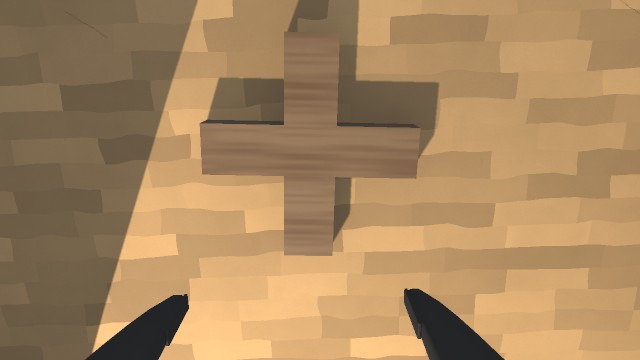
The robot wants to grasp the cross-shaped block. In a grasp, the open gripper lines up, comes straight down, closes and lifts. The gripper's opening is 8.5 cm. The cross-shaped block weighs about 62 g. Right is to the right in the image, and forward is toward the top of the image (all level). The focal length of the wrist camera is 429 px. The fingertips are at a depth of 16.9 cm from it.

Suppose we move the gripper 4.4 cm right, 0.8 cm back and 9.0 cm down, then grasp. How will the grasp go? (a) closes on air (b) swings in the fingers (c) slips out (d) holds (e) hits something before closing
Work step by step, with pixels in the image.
Open fingertips: [306, 233] and [447, 230]
Their height above the table: 0.9 cm
Way in: a finger hits the cross-shaped block at [305, 233].
Answer: e

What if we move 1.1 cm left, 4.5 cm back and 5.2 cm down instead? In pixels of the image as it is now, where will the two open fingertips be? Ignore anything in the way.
[202, 324] and [360, 320]

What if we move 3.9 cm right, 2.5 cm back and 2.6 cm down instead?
[291, 318] and [473, 313]
